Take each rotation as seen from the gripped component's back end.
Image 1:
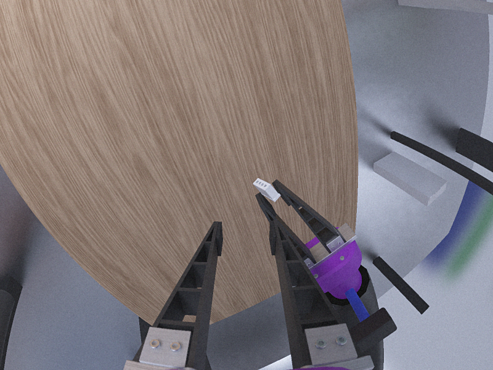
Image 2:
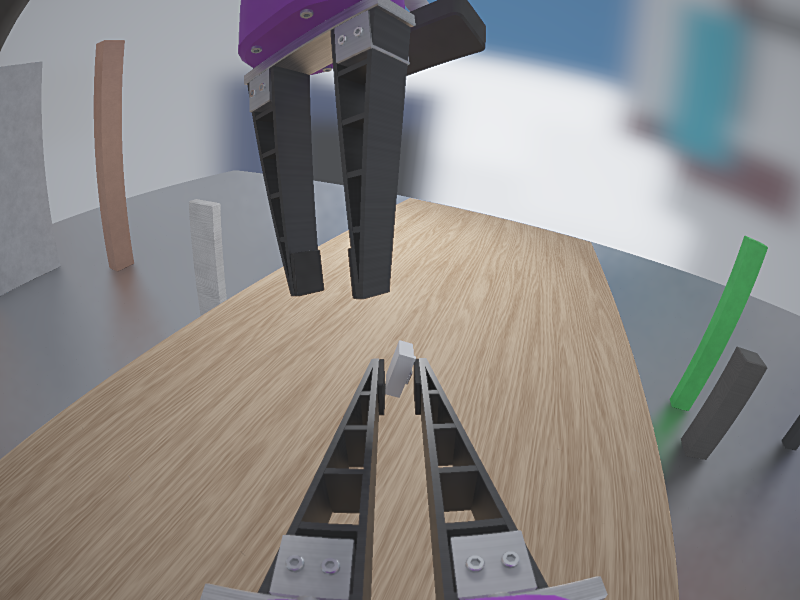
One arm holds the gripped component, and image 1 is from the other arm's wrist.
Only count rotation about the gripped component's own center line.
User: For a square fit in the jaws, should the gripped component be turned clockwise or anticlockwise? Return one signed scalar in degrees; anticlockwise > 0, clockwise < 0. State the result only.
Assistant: 19
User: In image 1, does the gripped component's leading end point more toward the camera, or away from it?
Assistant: toward
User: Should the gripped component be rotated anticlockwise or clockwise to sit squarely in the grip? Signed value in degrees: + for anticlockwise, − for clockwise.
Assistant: 19
